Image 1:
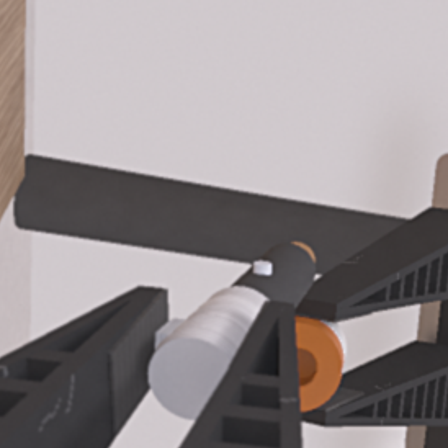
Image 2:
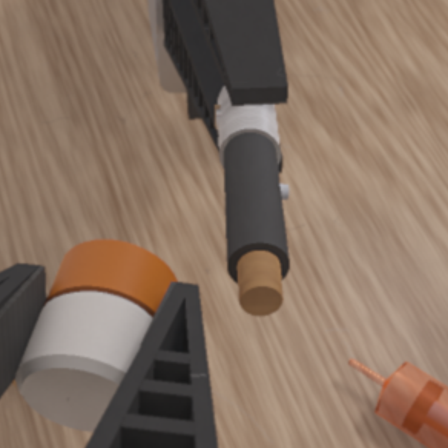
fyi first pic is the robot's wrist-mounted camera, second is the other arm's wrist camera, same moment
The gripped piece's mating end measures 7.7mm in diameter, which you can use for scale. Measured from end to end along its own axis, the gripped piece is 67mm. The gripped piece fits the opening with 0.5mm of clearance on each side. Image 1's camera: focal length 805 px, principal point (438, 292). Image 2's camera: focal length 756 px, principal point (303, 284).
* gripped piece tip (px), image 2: (261, 301)
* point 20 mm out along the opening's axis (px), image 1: (285, 389)
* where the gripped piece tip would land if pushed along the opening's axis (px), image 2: (260, 305)
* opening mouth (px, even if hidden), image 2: (120, 281)
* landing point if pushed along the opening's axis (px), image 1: (297, 259)

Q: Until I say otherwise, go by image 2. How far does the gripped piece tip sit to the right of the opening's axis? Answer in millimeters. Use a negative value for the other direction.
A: 24
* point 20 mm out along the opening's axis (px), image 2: (146, 201)

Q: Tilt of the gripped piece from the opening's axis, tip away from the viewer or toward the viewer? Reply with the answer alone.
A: toward

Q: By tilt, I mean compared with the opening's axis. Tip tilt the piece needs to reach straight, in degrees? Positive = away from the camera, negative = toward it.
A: +7°
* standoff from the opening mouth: 1 mm
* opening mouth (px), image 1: (296, 367)

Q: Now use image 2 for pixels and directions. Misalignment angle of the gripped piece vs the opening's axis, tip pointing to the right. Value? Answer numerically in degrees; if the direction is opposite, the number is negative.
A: 9

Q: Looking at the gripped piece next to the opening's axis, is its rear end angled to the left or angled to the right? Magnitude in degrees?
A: left, 9°
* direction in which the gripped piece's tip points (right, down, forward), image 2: [0.10, 0.69, -0.72]
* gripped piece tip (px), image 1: (297, 259)
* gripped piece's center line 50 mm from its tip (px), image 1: (229, 337)

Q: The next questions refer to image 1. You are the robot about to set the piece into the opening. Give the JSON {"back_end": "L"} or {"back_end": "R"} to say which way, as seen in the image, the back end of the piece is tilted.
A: {"back_end": "L"}

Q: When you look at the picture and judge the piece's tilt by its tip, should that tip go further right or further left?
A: The tip should go further left.
